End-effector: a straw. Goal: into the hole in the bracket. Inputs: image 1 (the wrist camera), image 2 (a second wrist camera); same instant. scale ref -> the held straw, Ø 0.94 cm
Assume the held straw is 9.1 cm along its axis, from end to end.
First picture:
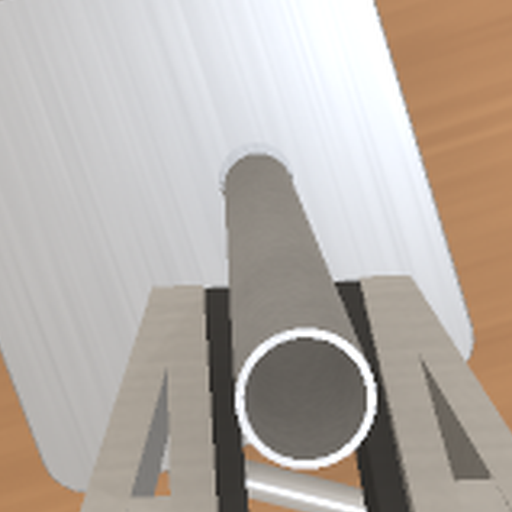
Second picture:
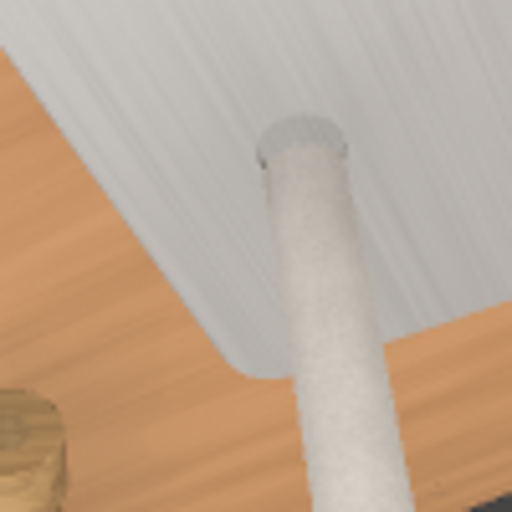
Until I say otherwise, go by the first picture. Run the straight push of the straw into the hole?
Not yet. Tilt the straw's tail end 9° to the far side, pivoting on its tip. Then push it straight in.
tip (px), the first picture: (258, 187)
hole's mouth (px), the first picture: (255, 178)
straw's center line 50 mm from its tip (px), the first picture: (275, 266)
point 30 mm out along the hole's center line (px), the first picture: (273, 254)
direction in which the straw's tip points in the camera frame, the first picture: [0.00, -0.04, 1.00]
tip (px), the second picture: (304, 173)
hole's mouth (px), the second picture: (302, 149)
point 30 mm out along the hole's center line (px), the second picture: (326, 339)
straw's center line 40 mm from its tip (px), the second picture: (359, 486)
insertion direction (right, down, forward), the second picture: [-0.09, -0.76, 0.65]
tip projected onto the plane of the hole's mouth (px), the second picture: (301, 149)
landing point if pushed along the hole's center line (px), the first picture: (255, 178)
